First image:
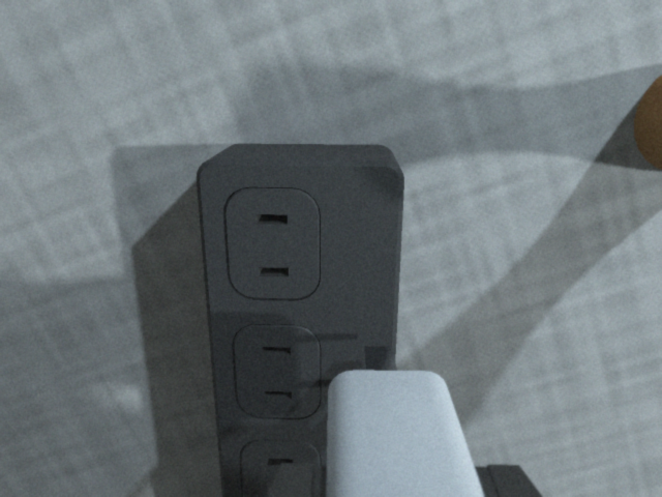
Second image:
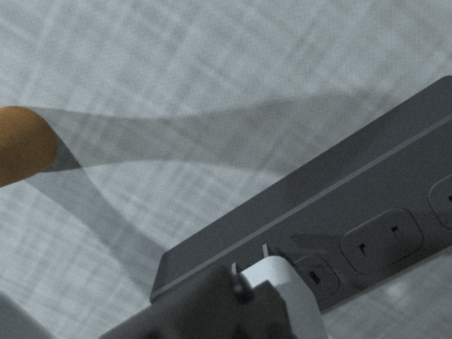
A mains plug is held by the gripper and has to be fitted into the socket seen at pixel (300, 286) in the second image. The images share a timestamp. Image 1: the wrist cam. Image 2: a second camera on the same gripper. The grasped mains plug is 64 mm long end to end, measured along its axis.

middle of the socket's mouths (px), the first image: (277, 373)
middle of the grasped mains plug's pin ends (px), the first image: (377, 372)
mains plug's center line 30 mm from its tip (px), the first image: (390, 468)
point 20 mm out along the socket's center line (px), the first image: (264, 425)
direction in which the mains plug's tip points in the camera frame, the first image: [0.01, -0.35, 0.94]
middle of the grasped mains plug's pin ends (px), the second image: (253, 259)
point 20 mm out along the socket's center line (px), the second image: (311, 328)
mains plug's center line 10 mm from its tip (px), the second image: (256, 278)
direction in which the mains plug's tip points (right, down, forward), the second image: [0.01, -0.35, 0.94]
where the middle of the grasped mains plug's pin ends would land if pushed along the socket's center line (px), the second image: (252, 248)
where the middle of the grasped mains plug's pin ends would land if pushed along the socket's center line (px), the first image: (376, 357)
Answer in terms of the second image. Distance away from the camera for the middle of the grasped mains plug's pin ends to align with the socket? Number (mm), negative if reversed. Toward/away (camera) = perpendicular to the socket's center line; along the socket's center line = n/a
+20.2
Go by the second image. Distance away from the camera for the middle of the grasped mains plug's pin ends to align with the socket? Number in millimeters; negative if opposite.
+20.2
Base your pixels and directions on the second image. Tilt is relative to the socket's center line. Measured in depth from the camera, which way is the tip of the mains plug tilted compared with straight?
Away from the camera
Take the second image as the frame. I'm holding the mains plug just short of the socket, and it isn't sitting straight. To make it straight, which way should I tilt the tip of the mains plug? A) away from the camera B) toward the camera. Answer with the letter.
B
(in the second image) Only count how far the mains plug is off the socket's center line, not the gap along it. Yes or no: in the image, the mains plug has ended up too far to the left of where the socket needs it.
Yes
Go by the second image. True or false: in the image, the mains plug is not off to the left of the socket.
False
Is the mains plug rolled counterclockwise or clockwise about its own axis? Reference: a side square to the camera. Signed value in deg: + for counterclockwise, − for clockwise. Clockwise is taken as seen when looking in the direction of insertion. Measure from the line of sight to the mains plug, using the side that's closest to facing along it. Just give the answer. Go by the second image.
+29.0
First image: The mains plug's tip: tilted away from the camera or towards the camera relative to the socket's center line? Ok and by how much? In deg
towards, 1.5°
